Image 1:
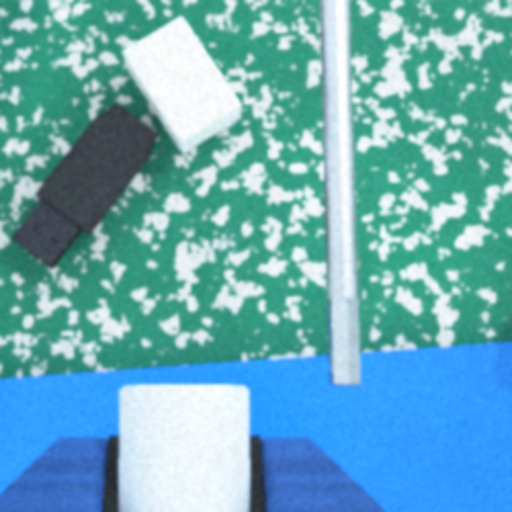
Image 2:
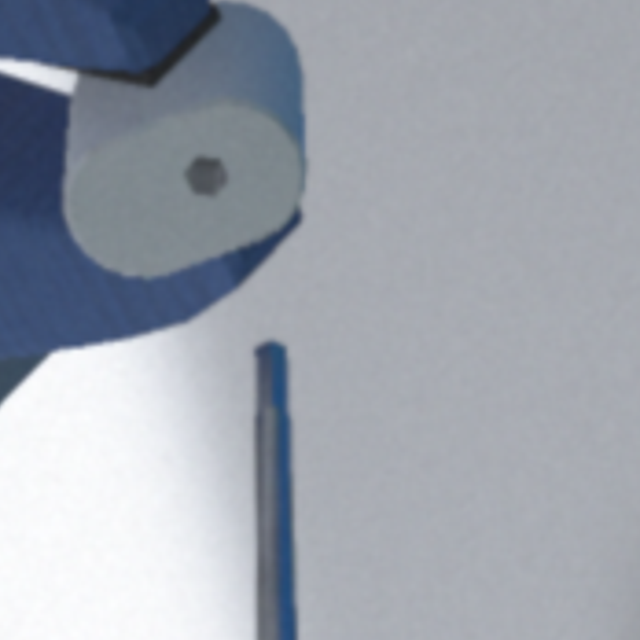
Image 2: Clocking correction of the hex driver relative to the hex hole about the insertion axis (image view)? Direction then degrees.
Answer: CCW 21 deg
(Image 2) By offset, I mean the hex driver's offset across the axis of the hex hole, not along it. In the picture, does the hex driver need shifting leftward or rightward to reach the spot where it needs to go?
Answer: It needs shifting leftward.
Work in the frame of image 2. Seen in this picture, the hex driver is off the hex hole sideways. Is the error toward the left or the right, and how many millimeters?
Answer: Toward the right, 5.9 mm
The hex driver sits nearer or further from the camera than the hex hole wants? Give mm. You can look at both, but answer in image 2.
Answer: Further, 18.3 mm.
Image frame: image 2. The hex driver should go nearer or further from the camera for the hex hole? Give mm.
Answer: Nearer, 18.3 mm.
